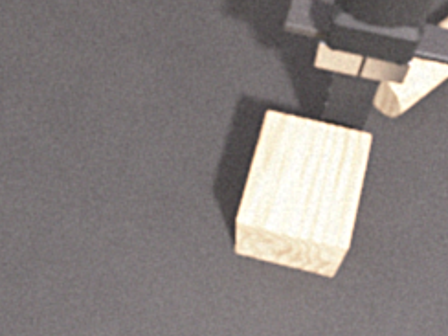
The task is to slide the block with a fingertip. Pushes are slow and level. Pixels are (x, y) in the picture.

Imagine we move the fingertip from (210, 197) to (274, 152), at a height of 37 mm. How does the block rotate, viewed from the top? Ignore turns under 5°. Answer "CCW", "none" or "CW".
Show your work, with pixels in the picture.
In the picture, it goes mostly right.
The center of mass is at (300, 195). Projected to the push's height, it's at (302, 190).
The push's line passes above the center of mass.
Pushing right, above the center of mass, turns it clockwise.
Answer: CW
